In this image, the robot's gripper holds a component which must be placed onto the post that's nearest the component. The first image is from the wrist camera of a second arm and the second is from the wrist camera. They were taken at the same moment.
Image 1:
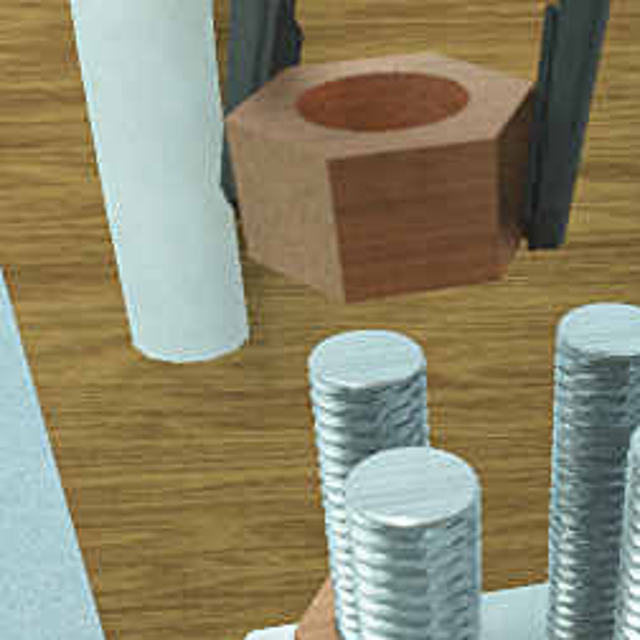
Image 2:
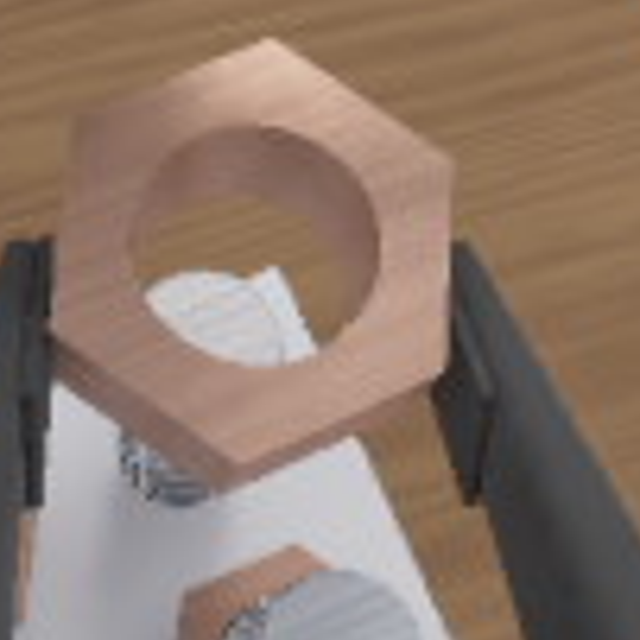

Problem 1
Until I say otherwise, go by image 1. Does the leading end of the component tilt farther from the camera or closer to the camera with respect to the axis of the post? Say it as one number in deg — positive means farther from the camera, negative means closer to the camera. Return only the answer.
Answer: +1
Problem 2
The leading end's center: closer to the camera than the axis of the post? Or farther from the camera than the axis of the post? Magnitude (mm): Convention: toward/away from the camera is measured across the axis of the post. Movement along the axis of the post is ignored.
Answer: Farther, 4.3 mm
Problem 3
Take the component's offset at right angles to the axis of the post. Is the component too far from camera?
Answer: Yes
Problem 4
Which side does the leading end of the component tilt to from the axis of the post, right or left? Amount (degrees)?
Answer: Right, 2 degrees
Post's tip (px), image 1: [411, 481]
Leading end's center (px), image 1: [396, 238]
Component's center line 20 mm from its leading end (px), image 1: [383, 103]
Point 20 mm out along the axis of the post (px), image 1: [406, 377]
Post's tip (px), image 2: [202, 348]
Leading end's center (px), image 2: [235, 300]
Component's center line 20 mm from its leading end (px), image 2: [256, 242]
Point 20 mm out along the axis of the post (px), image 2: [210, 312]
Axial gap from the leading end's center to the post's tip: 41.5 mm
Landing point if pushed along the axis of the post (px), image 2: [212, 378]
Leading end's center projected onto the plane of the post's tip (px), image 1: [409, 467]
